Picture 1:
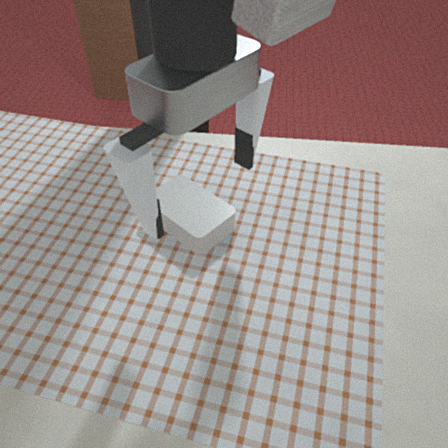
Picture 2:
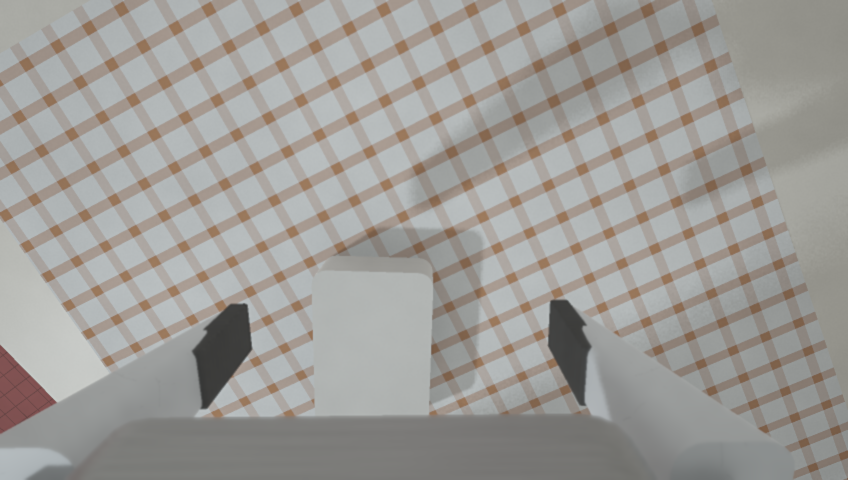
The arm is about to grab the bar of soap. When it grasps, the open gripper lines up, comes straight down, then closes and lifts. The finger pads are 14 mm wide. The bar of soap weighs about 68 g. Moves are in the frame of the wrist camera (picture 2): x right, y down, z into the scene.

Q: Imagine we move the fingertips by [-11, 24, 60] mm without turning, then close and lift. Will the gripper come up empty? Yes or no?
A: No

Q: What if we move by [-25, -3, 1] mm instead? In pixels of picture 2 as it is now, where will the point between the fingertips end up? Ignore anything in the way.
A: [325, 316]

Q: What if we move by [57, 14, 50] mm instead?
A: [535, 338]

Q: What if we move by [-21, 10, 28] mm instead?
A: [349, 337]

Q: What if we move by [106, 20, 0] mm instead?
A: [719, 384]

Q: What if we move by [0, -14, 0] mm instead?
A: [399, 283]

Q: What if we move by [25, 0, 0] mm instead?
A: [473, 325]
